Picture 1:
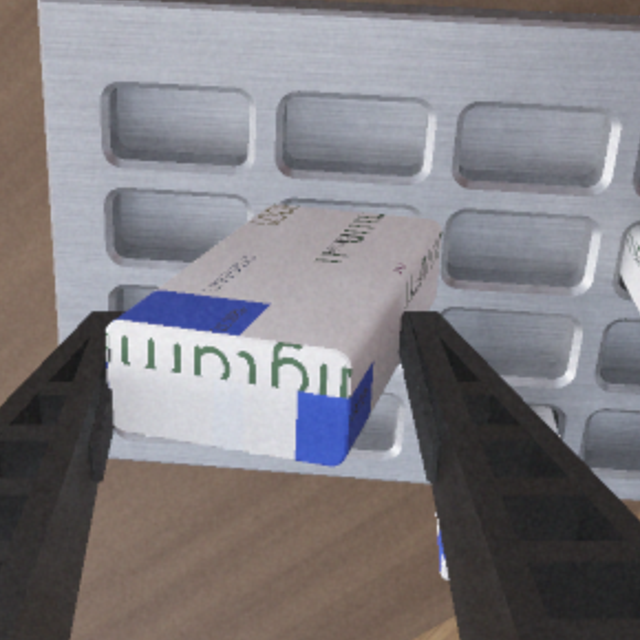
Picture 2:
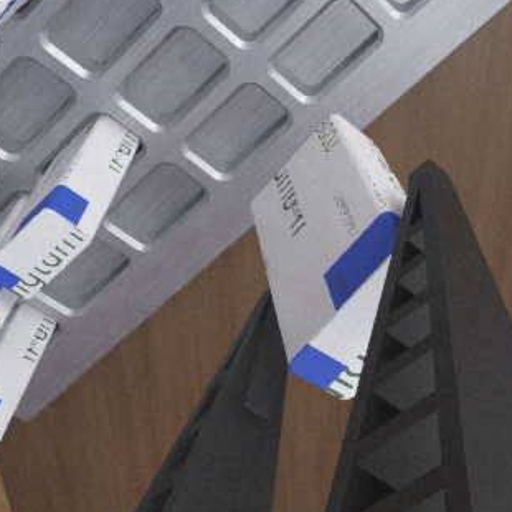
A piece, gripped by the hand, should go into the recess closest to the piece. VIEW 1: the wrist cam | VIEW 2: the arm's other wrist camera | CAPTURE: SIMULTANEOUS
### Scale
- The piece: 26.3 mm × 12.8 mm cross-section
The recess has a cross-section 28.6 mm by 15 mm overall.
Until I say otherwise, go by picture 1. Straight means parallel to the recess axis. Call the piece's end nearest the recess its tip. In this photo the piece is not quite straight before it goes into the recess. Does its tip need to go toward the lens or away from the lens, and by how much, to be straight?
Toward the lens, 5.1°
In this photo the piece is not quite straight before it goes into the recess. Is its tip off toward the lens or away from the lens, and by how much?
Away from the lens, 5.1°
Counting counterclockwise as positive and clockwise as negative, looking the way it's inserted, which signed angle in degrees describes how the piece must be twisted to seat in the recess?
-1.7°
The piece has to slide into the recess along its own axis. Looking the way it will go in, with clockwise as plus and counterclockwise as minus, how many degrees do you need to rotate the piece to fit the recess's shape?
+1.7°
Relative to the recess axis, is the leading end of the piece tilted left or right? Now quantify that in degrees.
12.8° right
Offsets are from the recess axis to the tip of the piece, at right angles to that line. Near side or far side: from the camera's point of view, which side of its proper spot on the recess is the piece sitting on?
Near side
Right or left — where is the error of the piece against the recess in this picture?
Right
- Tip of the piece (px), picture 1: [350, 253]
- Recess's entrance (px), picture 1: [354, 139]
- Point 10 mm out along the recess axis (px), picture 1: [353, 153]
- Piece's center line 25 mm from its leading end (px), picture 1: [302, 306]
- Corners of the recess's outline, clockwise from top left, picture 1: [284, 97], [430, 105], [422, 179], [281, 171]
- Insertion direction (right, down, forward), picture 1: [0.09, -0.45, 0.89]
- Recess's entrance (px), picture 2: [325, 51]
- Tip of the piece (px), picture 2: [314, 176]
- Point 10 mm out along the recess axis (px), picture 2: [323, 66]
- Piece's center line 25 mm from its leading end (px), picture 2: [337, 234]
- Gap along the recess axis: 63.8 mm
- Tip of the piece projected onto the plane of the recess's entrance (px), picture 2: [326, 55]
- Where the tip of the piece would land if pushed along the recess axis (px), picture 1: [358, 133]
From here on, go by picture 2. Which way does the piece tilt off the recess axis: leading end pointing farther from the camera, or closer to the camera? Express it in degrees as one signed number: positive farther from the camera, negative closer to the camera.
7.1
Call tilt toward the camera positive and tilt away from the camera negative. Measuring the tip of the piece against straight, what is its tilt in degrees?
-7.1°
